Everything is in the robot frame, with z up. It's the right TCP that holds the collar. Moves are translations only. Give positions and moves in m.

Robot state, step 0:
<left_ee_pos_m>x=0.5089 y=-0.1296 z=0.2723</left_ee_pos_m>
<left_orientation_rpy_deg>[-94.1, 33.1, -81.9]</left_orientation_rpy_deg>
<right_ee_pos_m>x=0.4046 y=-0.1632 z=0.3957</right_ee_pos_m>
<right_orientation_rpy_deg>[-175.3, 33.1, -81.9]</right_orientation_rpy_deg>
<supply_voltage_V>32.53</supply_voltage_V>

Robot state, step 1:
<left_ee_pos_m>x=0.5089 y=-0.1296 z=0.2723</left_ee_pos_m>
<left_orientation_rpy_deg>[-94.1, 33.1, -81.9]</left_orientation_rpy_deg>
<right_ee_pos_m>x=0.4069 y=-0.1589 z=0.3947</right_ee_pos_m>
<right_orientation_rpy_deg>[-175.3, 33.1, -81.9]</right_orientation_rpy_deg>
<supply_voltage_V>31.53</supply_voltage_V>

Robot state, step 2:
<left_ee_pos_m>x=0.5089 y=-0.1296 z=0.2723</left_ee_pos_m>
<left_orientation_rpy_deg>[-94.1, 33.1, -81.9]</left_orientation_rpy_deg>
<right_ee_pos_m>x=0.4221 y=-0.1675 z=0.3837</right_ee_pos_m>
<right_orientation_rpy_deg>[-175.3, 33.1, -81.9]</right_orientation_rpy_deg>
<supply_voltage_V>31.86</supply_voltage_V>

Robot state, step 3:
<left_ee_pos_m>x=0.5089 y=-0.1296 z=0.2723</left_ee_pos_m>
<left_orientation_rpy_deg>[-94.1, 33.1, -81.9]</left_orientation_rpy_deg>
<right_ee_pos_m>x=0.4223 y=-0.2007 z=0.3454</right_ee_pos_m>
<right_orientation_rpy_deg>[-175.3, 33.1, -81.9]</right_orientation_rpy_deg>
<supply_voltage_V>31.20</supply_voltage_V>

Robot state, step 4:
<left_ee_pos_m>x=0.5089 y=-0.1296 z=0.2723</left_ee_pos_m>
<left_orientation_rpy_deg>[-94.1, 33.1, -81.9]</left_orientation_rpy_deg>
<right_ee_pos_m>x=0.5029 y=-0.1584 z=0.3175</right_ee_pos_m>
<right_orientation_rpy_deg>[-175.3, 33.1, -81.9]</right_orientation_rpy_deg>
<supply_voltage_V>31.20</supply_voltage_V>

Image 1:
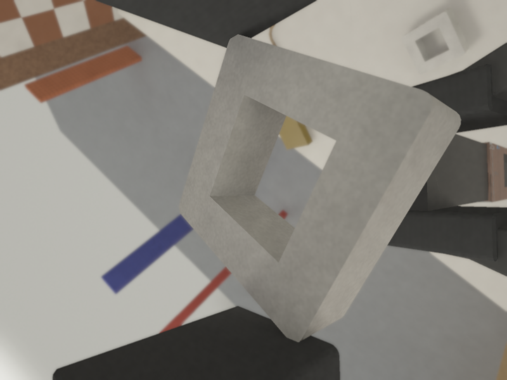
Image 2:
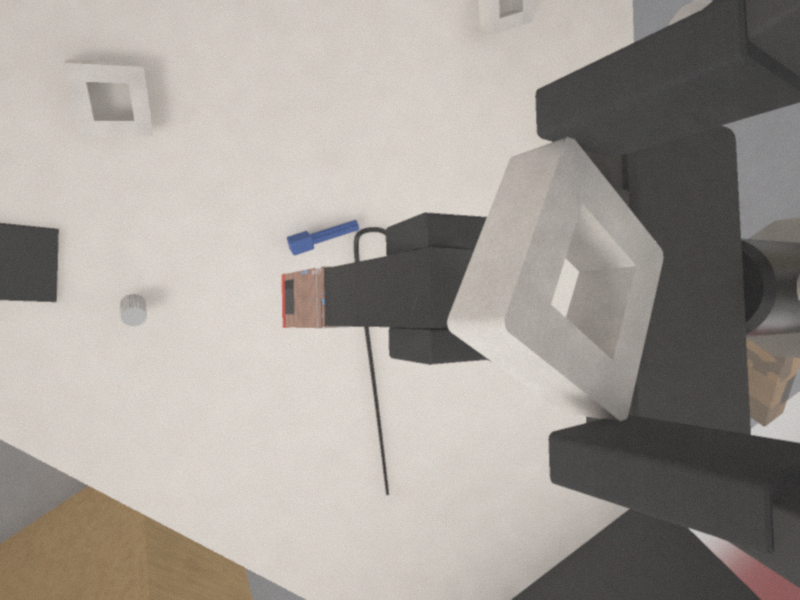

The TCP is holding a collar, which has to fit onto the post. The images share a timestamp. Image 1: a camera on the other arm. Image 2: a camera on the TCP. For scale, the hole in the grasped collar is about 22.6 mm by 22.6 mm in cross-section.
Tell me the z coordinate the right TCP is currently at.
0.3175
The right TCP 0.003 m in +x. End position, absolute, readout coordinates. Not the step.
x=0.5059 y=-0.1584 z=0.3175
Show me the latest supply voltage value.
31.20 V
